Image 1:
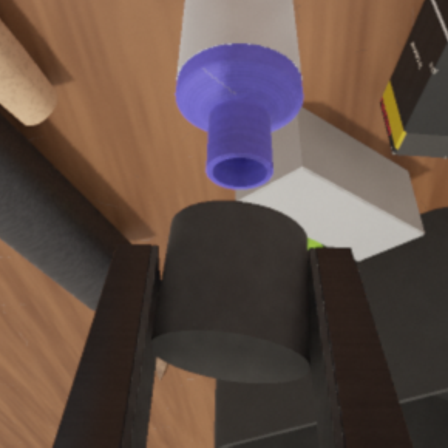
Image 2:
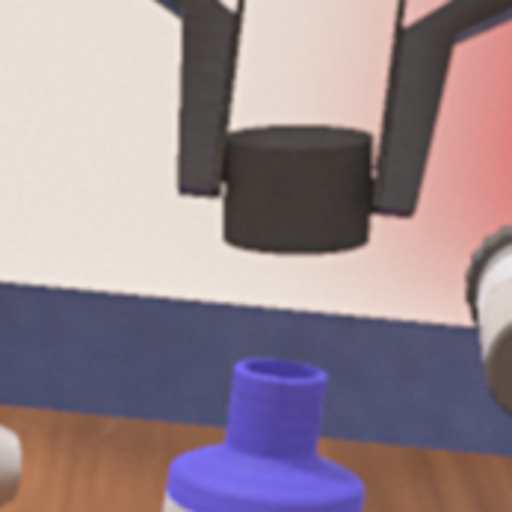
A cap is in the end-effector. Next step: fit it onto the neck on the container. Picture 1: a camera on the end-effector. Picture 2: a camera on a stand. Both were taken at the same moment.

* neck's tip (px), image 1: [239, 172]
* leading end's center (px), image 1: [238, 231]
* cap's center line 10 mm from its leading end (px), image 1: [231, 327]
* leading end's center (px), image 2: [295, 241]
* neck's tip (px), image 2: [281, 369]
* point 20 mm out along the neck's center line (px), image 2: [303, 204]
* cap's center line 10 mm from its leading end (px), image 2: [298, 159]
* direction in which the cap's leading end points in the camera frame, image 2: [0.03, 0.94, 0.33]
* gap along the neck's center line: 13.6 mm
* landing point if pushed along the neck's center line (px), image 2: [281, 350]
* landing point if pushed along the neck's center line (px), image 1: [238, 133]
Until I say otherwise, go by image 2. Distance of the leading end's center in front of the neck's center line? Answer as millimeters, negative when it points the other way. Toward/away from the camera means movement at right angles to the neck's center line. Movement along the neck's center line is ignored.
-11.0
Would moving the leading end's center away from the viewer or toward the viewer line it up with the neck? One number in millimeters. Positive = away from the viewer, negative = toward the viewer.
-11.0
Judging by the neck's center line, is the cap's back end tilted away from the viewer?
no
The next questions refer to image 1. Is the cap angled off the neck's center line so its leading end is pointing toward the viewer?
yes
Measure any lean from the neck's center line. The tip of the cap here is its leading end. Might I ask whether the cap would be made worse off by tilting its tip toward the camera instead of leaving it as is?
Yes
